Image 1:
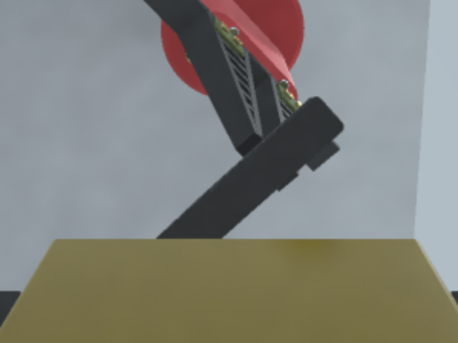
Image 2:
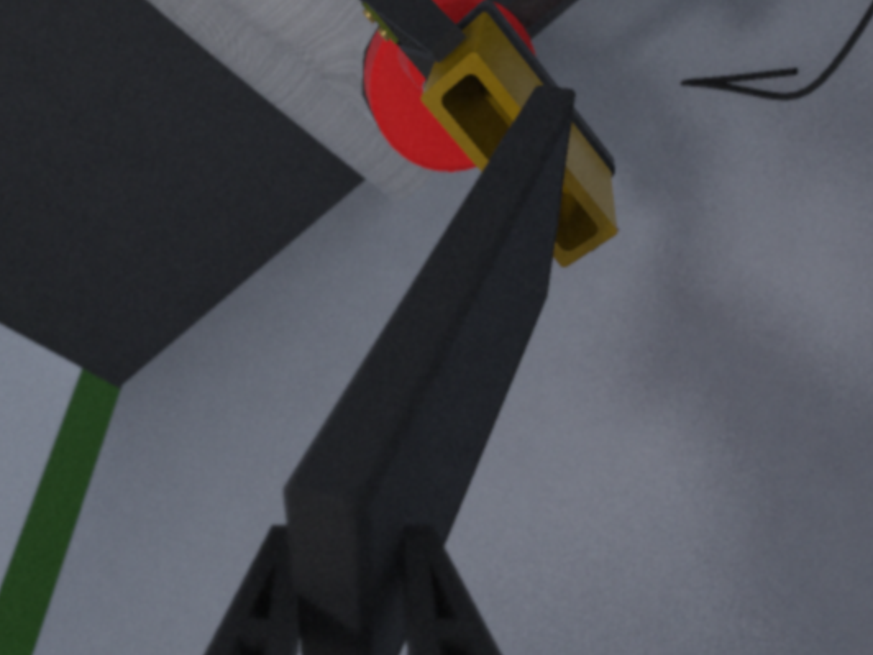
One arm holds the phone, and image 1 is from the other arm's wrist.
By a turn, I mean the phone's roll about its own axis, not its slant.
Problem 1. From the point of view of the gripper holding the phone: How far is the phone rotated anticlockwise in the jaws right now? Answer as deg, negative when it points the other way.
2
